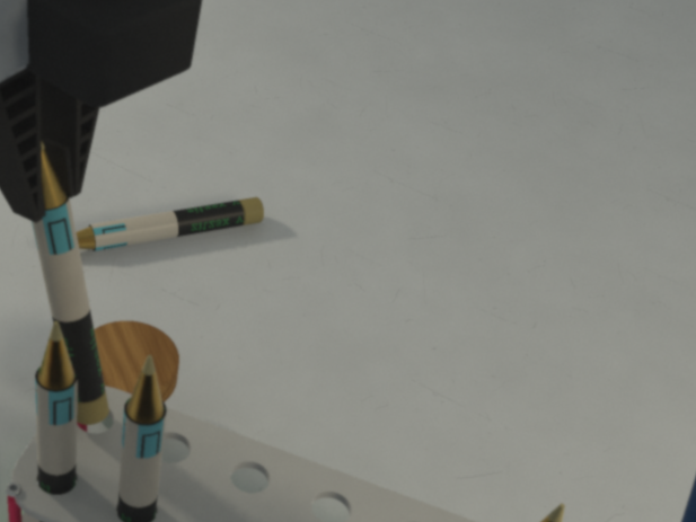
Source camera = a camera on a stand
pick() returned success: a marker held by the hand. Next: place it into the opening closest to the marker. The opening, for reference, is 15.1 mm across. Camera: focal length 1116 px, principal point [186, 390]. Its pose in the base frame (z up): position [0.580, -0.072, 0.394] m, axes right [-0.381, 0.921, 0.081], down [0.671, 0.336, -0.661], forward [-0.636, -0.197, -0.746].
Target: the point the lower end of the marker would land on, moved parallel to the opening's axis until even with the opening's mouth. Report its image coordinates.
[91, 420]
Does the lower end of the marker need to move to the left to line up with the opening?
no
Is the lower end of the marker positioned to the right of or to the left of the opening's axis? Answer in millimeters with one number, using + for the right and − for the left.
-1.4
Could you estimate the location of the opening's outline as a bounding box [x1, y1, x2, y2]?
[75, 404, 114, 433]
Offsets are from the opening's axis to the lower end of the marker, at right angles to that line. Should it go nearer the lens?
No
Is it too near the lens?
Yes
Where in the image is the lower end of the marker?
[91, 414]
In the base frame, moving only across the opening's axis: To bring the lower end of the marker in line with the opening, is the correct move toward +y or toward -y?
+y
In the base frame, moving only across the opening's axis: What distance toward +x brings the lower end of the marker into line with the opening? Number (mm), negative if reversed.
-1.5
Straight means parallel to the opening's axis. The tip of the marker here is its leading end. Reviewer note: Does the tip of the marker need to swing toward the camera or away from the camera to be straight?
The tip needs to swing 9° away from the camera.
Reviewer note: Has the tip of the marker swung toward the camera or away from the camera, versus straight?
The tip has swung 9° toward the camera.
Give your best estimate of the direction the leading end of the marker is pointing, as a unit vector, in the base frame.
[0.07, 0.22, -0.97]
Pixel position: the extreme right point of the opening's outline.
[114, 419]
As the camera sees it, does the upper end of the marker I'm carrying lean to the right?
No
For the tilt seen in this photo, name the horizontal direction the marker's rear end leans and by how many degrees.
Left, 10°
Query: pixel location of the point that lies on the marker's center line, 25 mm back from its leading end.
[81, 364]
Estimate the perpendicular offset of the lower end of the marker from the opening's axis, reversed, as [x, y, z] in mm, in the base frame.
[-1.5, 0.9, 0.0]
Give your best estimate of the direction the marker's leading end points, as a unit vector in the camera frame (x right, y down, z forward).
[0.10, 0.77, 0.63]
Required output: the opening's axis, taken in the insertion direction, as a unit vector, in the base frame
[0.00, 0.00, -1.00]
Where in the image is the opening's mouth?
[95, 418]
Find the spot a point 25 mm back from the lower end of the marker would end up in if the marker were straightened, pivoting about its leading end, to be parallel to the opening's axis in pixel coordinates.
[92, 371]
